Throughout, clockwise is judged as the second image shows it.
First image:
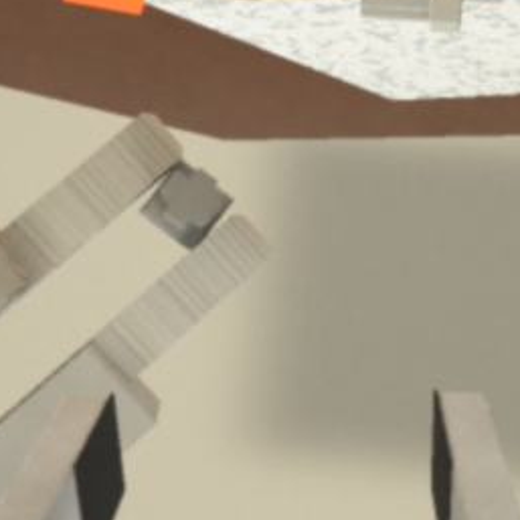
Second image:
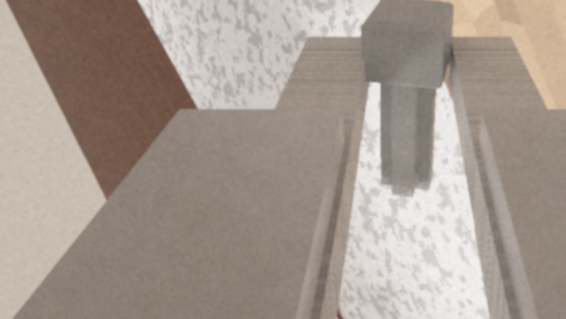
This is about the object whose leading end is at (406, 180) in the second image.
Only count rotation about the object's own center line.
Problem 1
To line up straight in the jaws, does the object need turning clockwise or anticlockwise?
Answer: anticlockwise
